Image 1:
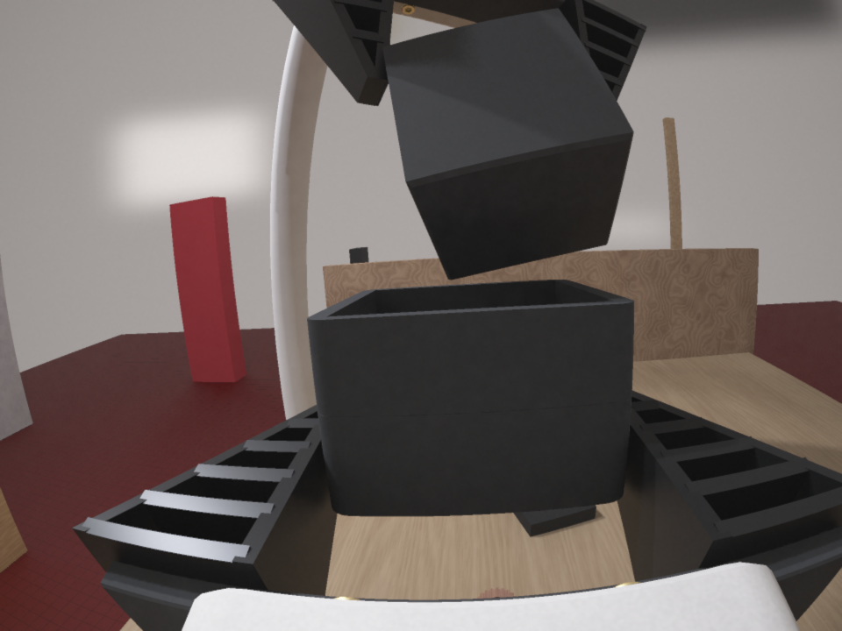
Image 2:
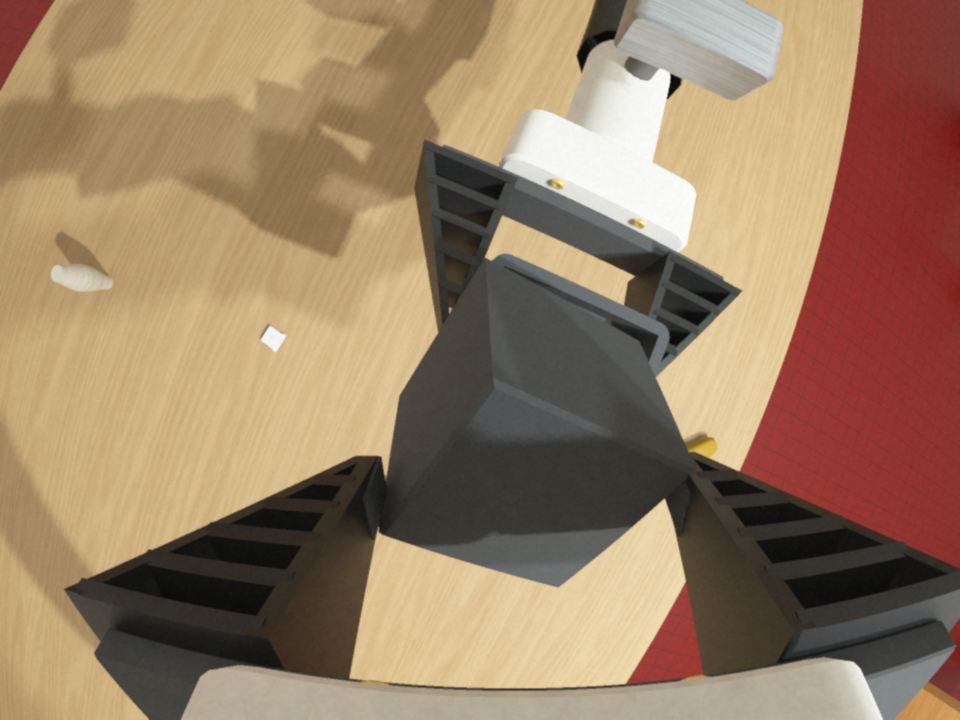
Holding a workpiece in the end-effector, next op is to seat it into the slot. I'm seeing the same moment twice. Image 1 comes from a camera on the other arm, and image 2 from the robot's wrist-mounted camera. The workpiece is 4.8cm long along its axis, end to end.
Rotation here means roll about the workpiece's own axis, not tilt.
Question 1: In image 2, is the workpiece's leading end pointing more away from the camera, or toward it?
away
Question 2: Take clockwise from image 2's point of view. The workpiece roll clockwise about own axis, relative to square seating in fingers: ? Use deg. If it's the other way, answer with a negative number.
33
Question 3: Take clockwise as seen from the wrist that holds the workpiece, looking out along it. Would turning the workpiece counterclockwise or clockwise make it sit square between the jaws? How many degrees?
counterclockwise, 33 degrees
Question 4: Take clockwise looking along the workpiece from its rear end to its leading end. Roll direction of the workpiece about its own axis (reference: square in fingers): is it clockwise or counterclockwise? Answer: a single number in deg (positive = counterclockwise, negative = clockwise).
-33
